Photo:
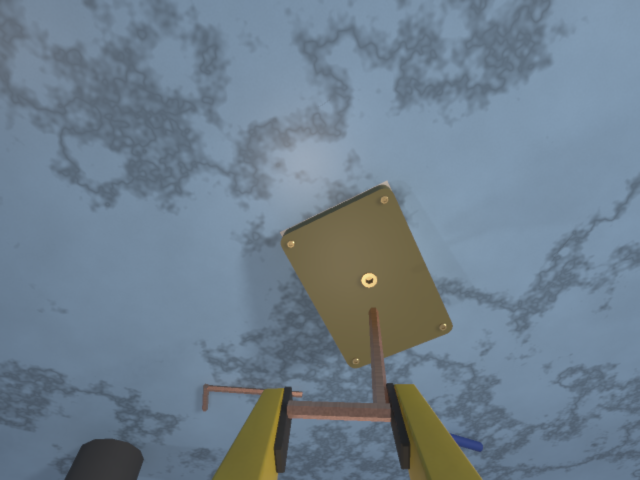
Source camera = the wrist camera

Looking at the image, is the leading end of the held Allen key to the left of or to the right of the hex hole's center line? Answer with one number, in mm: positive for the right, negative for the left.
-0.7
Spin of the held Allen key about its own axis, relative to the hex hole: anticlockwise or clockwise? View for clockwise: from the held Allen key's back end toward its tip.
Clockwise
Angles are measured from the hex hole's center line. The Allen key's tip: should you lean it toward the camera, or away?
toward
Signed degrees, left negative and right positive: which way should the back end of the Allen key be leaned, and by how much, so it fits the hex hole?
+2°
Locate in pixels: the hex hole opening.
(369, 280)
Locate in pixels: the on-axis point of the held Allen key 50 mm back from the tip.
(378, 371)
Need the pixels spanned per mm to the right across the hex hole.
1.9
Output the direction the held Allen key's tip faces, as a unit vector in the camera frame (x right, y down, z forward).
[0.11, -0.18, 0.98]
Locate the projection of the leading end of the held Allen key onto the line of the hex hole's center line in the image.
(375, 312)
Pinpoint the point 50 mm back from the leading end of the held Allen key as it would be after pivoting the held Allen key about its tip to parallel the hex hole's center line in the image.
(387, 390)
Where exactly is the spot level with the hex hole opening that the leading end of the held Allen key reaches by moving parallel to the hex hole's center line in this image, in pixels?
(367, 279)
